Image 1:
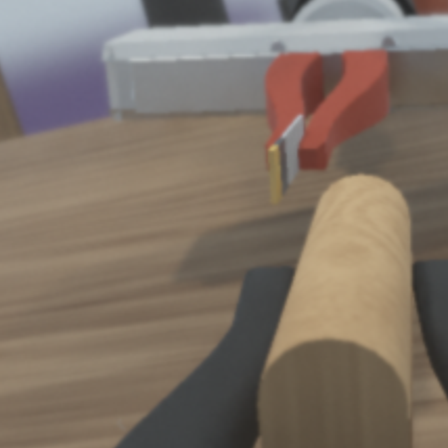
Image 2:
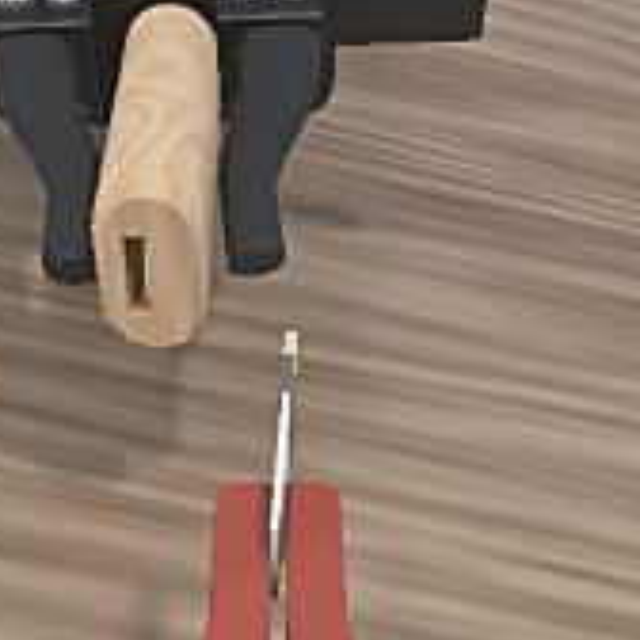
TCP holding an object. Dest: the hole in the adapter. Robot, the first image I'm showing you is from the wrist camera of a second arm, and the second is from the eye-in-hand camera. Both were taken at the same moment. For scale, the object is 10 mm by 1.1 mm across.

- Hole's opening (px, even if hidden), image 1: (377,252)
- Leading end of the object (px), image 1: (272,177)
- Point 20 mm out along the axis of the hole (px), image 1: (381,208)
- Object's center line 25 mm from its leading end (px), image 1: (298,142)
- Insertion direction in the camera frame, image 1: [-0.11, 0.25, -0.96]
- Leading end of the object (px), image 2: (291,367)
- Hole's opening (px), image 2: (135,276)
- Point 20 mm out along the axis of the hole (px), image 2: (121,376)
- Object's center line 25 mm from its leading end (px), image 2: (277,532)
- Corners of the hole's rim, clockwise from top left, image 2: (122,238), (141,238), (148,312), (130,312)
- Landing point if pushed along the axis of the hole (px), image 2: (289,244)
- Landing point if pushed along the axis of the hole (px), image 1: (247,224)
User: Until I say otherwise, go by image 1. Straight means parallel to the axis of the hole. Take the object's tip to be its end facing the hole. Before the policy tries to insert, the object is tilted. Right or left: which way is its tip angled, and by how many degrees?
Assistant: Left, 3 degrees
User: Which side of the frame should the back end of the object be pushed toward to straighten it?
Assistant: Left
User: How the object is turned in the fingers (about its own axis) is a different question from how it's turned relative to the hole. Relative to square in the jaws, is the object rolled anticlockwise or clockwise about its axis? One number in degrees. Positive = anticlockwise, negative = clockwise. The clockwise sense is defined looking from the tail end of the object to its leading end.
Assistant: 0
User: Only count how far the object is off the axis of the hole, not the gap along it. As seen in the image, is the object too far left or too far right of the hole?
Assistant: Too far left
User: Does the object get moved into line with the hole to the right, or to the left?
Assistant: right
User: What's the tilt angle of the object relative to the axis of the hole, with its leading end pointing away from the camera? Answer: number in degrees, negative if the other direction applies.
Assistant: 1
